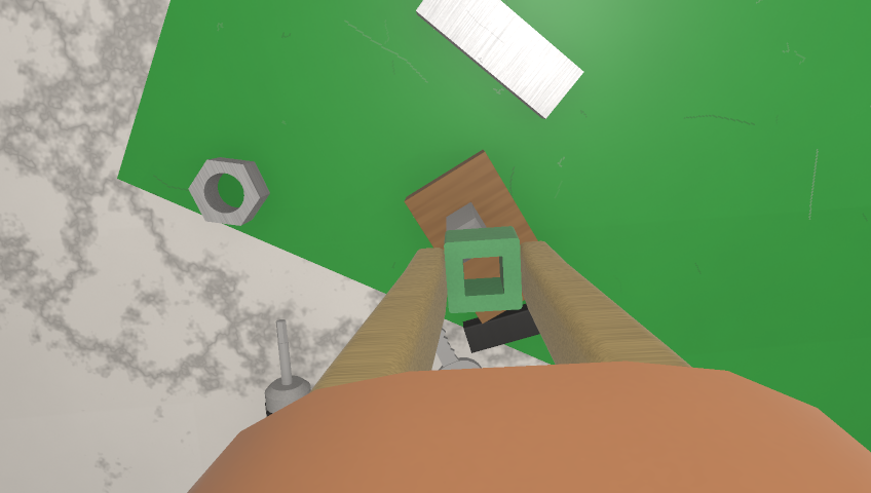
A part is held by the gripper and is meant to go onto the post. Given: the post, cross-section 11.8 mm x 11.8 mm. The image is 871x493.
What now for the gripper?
Roll the part 27° counterclockwise, as seen from its tail end. Move the part 4.1 mm left and 6.8 mm up in the image. Then slide it straight on.
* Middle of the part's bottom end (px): [481, 261]
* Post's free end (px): [469, 241]
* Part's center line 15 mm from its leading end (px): [483, 274]
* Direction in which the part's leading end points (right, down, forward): [0.04, -0.25, 0.97]
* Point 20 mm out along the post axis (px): [472, 256]

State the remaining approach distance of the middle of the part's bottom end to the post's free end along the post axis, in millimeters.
Can't tell exactly from nearly end-on: about 0 to 11 mm. A side view would help.
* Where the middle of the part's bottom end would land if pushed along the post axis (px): [481, 260]
